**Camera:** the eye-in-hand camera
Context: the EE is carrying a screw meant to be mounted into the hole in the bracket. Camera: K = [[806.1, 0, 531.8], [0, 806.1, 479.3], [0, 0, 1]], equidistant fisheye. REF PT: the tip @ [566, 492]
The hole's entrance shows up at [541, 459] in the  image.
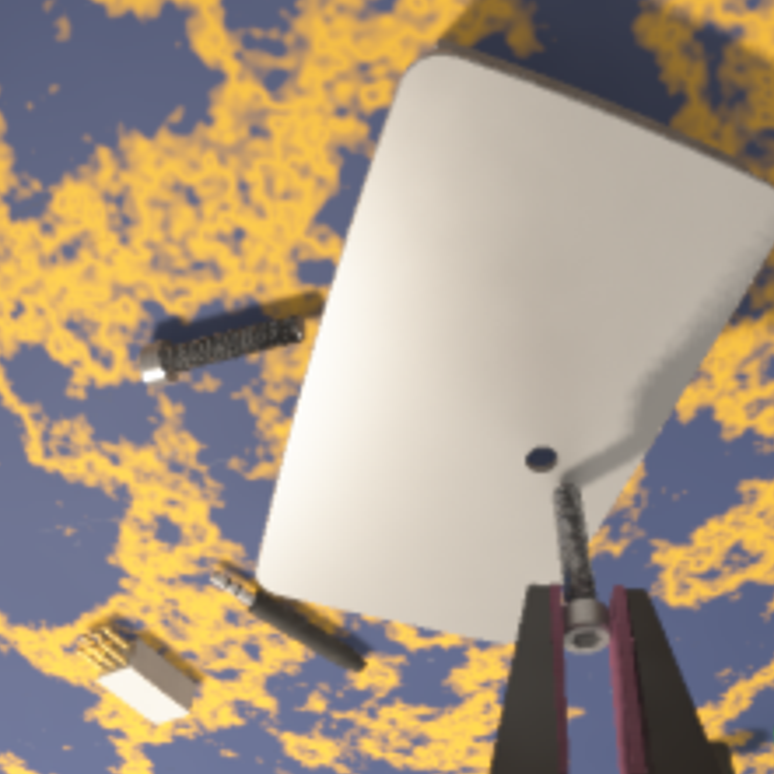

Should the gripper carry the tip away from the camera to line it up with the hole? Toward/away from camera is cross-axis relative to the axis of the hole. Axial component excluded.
no
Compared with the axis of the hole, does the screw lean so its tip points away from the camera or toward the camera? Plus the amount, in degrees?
2.4° toward
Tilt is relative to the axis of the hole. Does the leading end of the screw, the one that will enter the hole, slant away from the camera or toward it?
toward
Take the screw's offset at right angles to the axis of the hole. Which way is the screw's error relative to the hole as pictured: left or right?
Right
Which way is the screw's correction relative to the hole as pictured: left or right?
Left
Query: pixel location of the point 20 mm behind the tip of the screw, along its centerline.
[576, 569]
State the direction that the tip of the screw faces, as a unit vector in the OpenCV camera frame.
[-0.07, -0.69, 0.72]
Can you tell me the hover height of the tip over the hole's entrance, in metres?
0.0023
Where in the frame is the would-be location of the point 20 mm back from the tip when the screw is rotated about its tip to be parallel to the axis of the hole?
[576, 566]
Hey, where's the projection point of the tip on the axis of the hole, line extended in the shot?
[542, 467]
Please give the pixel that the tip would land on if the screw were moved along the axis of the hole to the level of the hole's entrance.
[565, 485]
